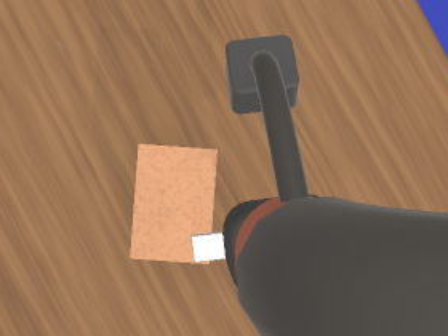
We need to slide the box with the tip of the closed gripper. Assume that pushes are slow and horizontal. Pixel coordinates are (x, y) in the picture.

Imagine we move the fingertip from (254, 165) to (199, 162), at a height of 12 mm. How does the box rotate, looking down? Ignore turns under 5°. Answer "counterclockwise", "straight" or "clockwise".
counterclockwise
